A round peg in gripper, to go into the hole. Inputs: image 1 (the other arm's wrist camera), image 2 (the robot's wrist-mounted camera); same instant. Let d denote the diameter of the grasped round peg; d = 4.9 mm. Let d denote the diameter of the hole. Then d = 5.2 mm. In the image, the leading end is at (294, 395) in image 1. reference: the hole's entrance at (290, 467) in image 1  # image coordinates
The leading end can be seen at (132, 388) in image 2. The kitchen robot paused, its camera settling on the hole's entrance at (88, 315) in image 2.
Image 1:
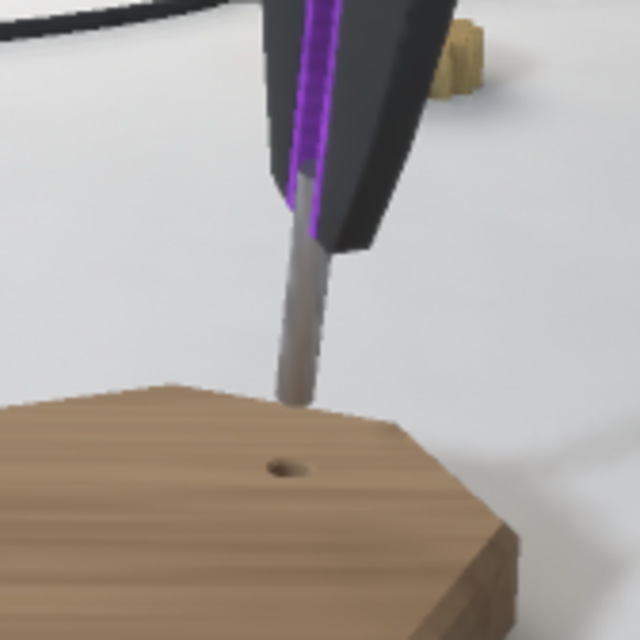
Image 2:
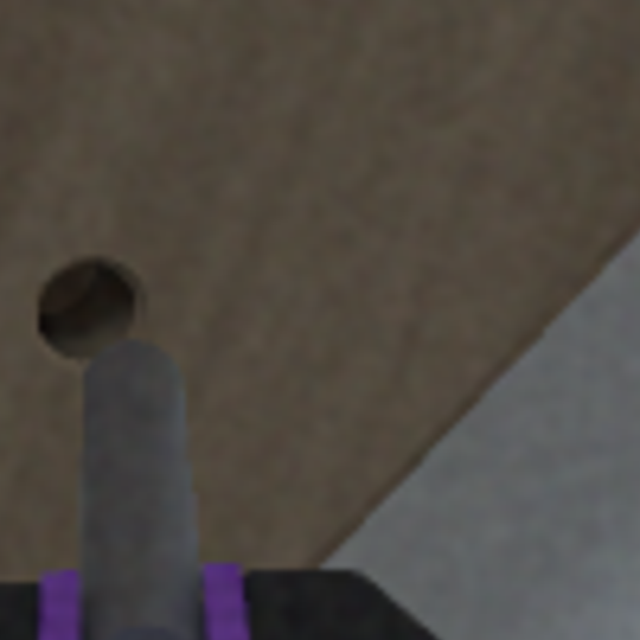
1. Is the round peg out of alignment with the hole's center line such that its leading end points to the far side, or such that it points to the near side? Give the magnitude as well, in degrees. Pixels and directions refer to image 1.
far side, 14°

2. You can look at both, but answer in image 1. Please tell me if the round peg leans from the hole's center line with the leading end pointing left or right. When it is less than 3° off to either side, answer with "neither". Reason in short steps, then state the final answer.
Leading end at (294, 395)
20 mm back along its center line: (310, 258)
If it were straight, that would be at (292, 240)
The difference has a component of 17.4 px right
At about 8.43 px/mm, that's 17.4 / 8.43 = 2.1 mm
Its back end leans asin(2.1 / 20) = 6° that way, so its leading end points left
Final answer: left
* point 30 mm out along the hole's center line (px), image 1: (287, 239)
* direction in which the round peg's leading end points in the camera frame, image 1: [-0.17, 0.70, 0.69]
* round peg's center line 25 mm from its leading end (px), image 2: (142, 608)
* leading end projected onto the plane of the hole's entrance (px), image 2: (80, 324)
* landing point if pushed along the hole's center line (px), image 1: (295, 468)

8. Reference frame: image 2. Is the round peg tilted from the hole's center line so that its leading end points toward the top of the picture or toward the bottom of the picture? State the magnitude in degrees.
up, 1°
